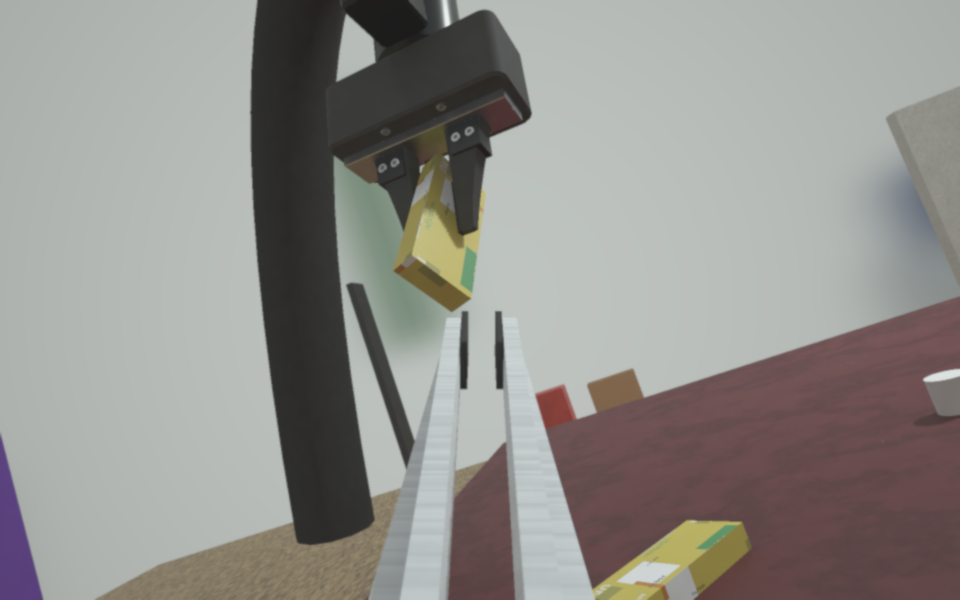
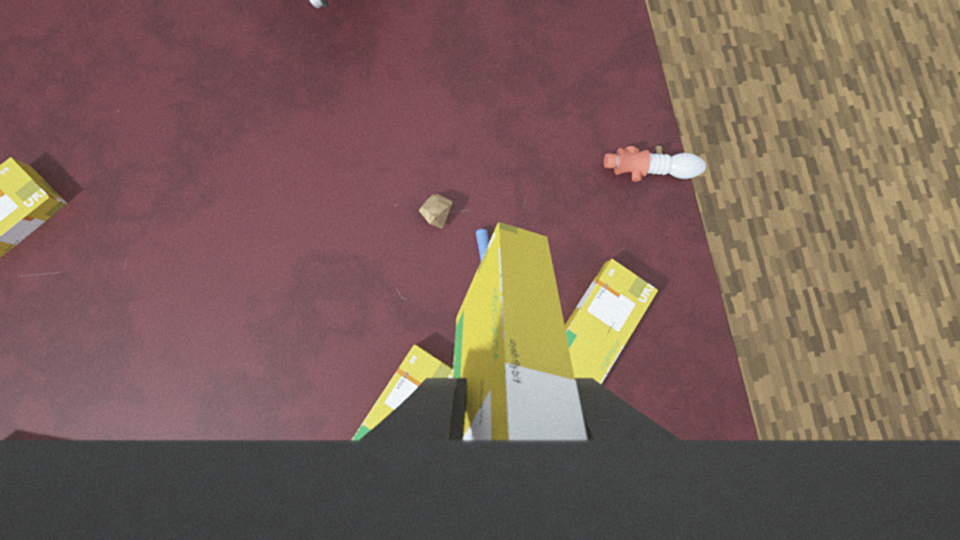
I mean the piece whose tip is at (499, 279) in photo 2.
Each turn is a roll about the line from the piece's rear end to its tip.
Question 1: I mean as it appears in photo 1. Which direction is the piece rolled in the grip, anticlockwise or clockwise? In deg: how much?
19.7° anticlockwise
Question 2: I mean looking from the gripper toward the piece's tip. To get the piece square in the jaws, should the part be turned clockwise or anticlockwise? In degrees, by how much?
19.7° anticlockwise
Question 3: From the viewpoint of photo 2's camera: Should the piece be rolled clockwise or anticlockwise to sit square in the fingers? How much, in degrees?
19.7° anticlockwise
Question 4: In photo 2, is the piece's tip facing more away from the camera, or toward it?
Away
